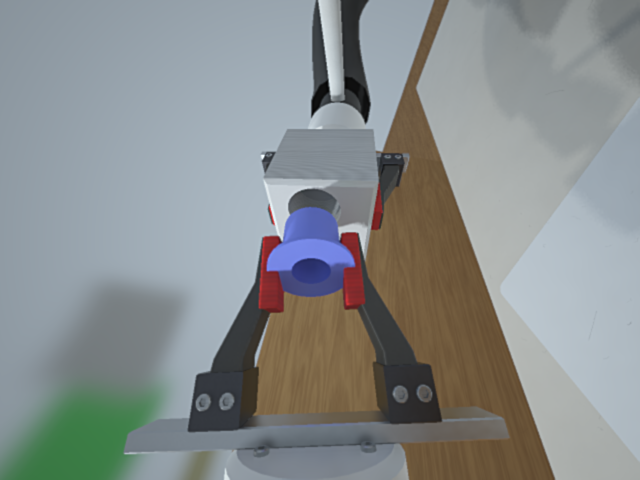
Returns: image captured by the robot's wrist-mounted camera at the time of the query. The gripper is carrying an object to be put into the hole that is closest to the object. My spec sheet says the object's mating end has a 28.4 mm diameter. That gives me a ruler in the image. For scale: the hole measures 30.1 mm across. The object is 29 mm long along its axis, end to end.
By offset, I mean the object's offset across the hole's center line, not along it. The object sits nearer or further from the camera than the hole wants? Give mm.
Further, 2.0 mm.
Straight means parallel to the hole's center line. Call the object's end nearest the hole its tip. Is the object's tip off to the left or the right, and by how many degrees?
The left, 6.7°
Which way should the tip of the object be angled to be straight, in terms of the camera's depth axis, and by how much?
Toward the camera, 7.5°
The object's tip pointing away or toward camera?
away
